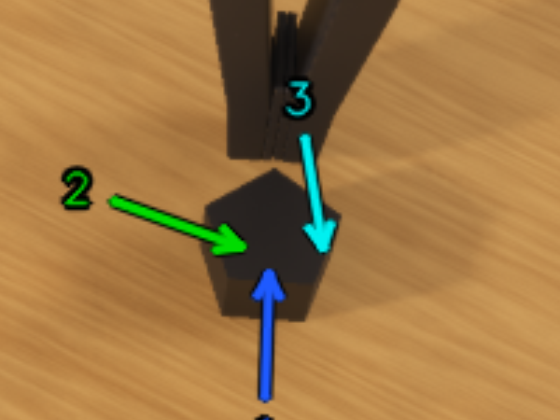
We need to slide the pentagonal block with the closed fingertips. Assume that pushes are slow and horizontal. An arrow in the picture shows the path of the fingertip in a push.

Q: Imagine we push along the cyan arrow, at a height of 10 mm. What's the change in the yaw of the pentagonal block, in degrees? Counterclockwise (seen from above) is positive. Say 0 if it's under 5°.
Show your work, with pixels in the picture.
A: The push goes from (304, 137) to (323, 247).
In the picture, it goes mostly down.
The center of mass is at (268, 249).
The push's line passes right of the center of mass.
Pushing down, right of the center of mass, turns it clockwise.
Answer: -25
